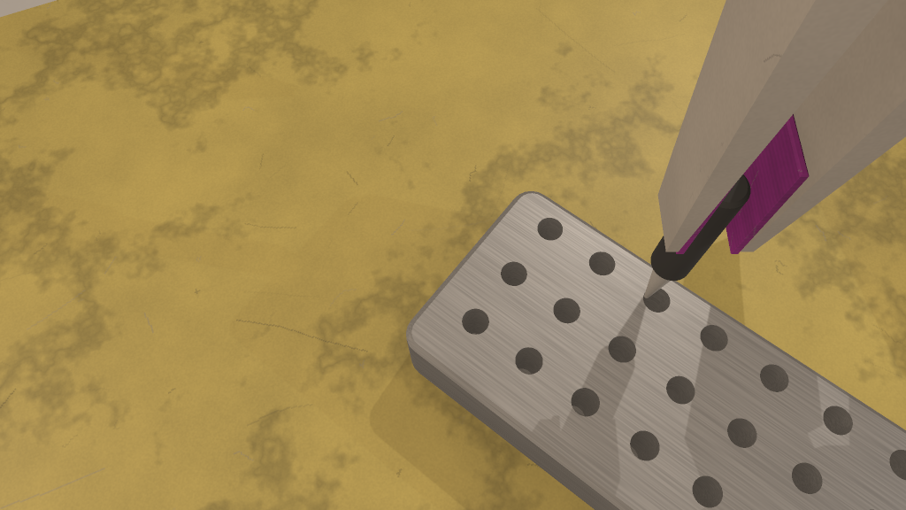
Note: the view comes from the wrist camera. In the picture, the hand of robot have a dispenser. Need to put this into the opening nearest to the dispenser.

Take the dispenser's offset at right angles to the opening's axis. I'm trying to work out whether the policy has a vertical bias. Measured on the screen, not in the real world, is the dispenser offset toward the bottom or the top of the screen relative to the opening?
Top

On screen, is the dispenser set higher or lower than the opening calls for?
higher

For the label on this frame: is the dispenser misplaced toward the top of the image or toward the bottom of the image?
Top

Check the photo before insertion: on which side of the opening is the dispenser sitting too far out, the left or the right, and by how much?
The left, 3.0 mm

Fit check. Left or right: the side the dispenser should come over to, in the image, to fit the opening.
Right
